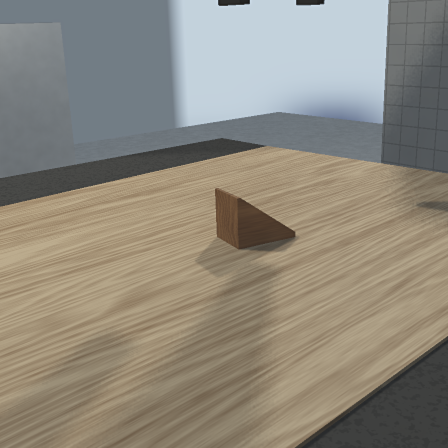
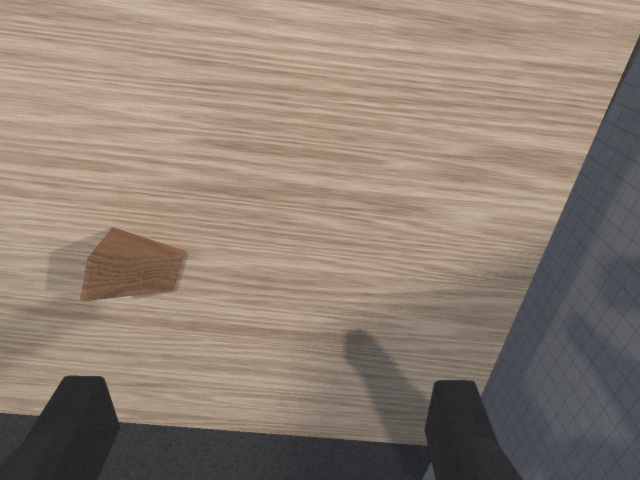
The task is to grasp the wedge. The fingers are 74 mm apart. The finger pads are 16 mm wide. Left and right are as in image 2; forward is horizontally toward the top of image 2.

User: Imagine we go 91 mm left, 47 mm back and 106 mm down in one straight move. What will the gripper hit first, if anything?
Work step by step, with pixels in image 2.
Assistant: Path of the gripper's tip: (271, 404) to (109, 291)
Height above the table: 127 mm to 22 mm
Nothing is in the way.
Answer: Nothing
